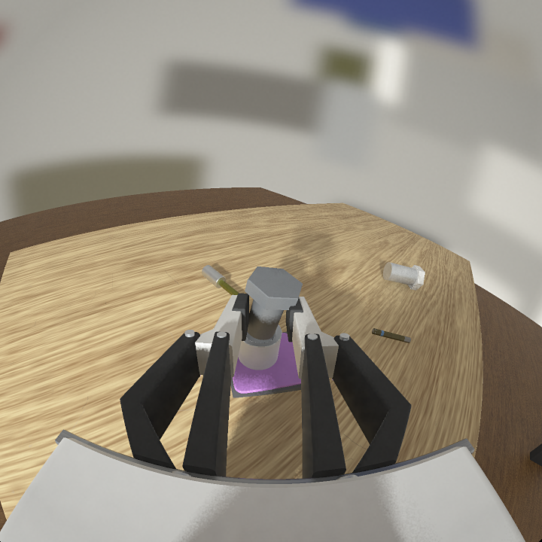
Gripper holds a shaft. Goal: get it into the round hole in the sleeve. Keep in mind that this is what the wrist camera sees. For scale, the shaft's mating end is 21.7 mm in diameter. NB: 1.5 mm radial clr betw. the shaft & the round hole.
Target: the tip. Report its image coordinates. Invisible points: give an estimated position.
[259, 330]
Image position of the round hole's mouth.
[259, 330]
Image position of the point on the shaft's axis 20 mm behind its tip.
[266, 310]
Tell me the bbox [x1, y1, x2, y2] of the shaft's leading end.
[247, 322, 271, 339]
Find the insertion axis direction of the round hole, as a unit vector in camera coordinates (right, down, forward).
[-0.09, 0.86, 0.50]
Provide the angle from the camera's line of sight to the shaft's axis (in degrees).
45°
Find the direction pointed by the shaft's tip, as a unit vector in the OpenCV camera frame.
[-0.26, 0.83, 0.50]
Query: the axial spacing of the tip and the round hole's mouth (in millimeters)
8.3 mm
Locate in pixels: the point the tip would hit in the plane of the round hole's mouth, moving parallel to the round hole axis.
[259, 338]
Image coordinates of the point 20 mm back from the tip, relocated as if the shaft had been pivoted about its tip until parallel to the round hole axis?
[261, 309]
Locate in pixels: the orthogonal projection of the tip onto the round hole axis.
[260, 322]
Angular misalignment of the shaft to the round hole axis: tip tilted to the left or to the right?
left
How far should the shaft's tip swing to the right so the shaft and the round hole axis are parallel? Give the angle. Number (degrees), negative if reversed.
10
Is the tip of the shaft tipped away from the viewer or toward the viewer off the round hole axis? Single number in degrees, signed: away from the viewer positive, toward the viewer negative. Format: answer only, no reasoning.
1
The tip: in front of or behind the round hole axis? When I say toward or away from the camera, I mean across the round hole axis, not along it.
in front
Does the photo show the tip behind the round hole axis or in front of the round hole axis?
in front
